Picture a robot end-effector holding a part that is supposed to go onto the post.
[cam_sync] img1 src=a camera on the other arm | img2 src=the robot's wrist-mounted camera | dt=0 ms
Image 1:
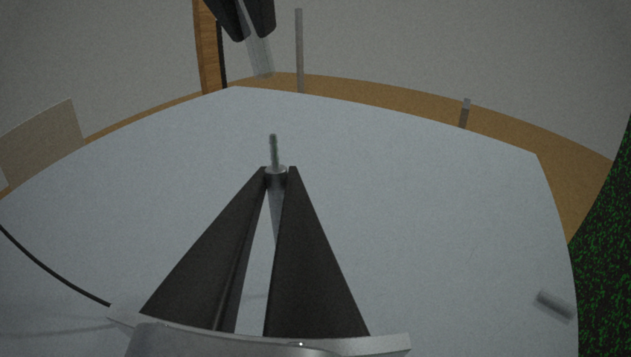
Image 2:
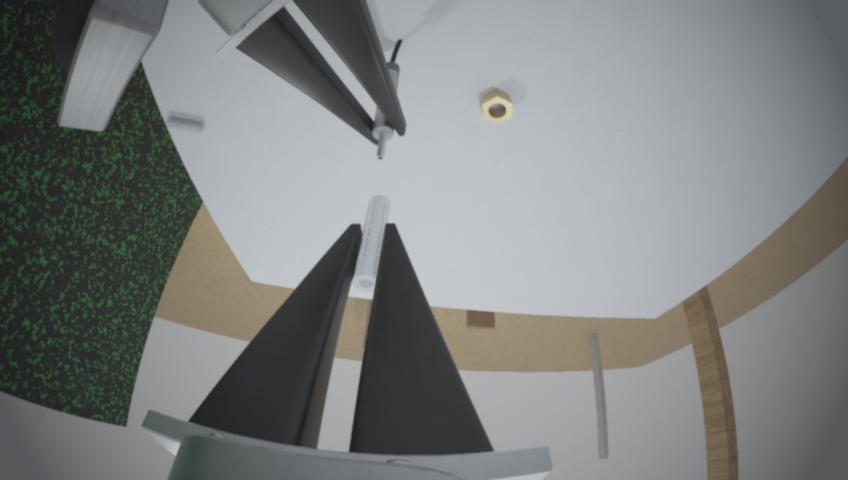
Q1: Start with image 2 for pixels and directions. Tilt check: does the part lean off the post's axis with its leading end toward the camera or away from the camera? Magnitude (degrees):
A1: away, 17°

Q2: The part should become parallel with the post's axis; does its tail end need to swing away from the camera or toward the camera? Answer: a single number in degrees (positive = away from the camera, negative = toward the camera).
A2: 17

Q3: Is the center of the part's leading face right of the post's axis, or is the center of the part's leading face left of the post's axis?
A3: right

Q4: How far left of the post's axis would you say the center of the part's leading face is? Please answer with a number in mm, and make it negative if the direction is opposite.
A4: -2.0

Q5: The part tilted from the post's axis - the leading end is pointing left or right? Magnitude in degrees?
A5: right, 4°

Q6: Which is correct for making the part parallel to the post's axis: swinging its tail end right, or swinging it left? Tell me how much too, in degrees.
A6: right, 4°
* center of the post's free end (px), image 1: (272, 134)
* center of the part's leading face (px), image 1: (265, 76)
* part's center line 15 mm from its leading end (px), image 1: (258, 48)
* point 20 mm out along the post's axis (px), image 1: (269, 96)
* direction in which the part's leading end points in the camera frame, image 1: [0.15, 0.72, 0.67]
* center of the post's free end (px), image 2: (380, 158)
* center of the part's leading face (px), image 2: (379, 203)
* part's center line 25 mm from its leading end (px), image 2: (373, 238)
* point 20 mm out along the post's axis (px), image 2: (377, 186)
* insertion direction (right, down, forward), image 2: [0.00, -0.88, 0.48]
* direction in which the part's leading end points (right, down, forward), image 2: [0.01, -0.69, 0.72]
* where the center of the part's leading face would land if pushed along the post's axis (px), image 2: (383, 158)
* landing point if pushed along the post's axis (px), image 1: (269, 133)
